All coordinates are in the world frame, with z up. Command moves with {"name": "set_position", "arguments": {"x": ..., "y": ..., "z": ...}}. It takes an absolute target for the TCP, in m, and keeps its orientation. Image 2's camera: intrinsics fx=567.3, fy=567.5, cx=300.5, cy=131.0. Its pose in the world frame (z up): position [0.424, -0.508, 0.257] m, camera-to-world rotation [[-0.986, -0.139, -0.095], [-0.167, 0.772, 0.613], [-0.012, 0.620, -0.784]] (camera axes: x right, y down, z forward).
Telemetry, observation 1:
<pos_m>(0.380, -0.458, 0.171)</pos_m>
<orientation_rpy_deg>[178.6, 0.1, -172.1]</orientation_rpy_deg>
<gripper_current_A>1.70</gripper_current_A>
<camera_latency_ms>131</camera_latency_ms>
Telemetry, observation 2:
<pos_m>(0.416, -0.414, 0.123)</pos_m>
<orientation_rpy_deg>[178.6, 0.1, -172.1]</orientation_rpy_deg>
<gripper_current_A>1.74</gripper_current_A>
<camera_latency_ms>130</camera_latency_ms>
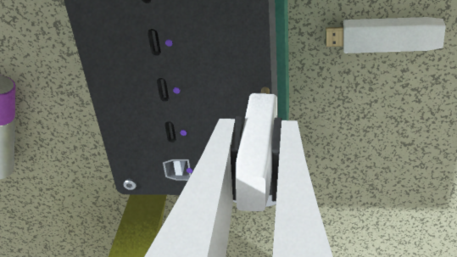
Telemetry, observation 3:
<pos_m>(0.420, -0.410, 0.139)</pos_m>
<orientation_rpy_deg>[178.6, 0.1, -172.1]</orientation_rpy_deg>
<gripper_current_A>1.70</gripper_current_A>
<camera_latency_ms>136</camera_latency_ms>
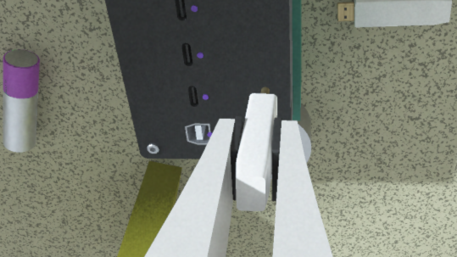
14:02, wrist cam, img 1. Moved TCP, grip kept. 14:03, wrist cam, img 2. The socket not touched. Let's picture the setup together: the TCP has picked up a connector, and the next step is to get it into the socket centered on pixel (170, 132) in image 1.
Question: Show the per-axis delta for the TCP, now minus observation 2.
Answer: (0.004, 0.004, 0.016)

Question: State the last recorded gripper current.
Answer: 1.70 A

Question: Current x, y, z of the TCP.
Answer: (0.420, -0.410, 0.139)

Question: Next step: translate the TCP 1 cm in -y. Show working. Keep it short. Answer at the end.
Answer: Now at (0.420, -0.410, 0.139)
Move by (0.000, -0.010, 0.000)
x: 0.420 + 0.000 = 0.420
y: -0.410 - 0.010 = -0.420
z: 0.139 + 0.000 = 0.139
So: {"name": "set_position", "arguments": {"x": 0.420, "y": -0.420, "z": 0.139}}
